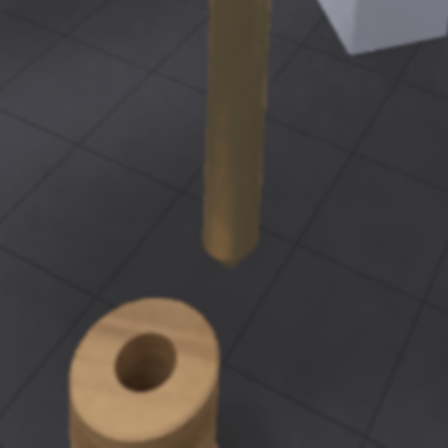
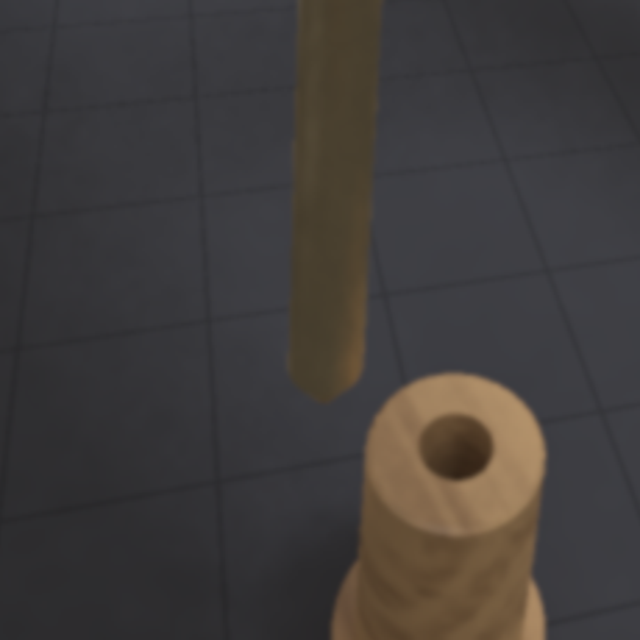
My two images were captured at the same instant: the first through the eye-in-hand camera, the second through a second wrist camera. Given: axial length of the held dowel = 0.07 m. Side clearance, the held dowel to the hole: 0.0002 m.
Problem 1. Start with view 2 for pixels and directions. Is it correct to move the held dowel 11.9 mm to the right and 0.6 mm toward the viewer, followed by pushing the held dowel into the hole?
Yes. It's already straight, so go ahead.
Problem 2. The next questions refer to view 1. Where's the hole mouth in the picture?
[146, 361]
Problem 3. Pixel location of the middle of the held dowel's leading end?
[229, 262]
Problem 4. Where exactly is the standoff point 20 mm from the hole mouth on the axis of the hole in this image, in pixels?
[148, 219]
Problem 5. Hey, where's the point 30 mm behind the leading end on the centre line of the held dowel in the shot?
[238, 45]
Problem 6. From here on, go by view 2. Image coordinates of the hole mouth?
[456, 446]
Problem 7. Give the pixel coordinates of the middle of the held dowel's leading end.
[324, 397]
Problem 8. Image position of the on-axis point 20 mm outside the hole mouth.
[473, 266]
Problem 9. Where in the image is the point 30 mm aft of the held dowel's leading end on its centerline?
[335, 115]
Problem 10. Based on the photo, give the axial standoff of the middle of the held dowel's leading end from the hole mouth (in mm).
4.4 mm
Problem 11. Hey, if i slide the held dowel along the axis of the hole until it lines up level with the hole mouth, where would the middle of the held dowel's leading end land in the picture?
[322, 435]
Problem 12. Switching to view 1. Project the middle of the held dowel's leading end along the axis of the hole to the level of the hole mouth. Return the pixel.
[228, 291]
